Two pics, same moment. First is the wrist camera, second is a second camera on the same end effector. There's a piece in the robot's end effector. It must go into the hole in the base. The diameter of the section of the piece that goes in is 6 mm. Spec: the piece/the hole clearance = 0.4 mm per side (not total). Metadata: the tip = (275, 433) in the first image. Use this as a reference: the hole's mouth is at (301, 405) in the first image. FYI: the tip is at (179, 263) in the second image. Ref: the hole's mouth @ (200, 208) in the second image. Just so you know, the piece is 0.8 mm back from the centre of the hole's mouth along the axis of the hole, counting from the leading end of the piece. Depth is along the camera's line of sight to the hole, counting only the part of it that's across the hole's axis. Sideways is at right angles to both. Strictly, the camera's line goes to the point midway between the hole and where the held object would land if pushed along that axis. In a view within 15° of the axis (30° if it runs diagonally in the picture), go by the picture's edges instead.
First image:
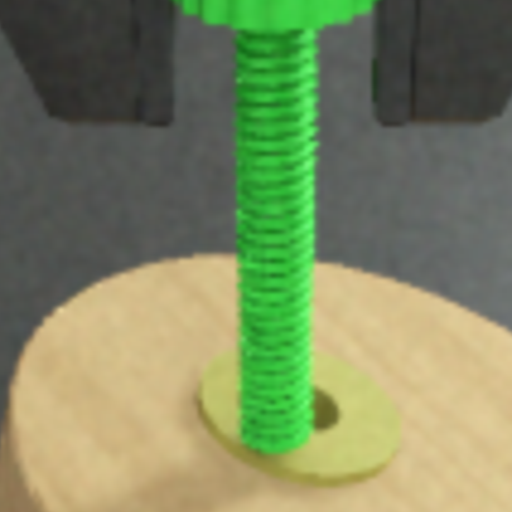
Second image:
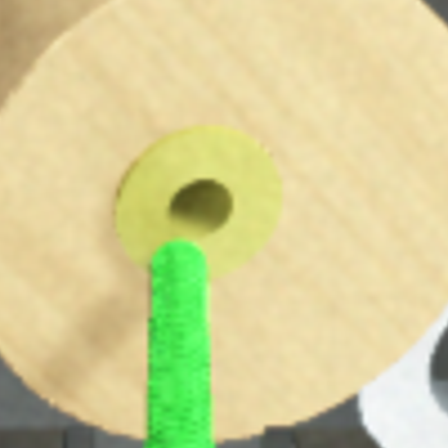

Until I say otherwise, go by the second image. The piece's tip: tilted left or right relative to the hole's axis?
right

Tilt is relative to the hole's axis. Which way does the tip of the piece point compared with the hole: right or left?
Right

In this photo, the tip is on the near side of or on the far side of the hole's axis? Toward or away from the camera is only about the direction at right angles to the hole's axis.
far side

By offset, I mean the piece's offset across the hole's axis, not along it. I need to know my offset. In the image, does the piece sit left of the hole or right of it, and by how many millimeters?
Left of it, 4 mm

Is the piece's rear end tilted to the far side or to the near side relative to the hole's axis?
near side
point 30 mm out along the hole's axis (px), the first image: (402, 88)
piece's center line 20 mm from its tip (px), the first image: (275, 215)
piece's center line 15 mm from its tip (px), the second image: (179, 351)
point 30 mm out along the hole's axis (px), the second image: (292, 391)
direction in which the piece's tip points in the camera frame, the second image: [0.00, -0.35, 0.94]
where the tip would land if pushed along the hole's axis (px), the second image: (177, 259)
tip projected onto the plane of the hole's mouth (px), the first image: (272, 441)
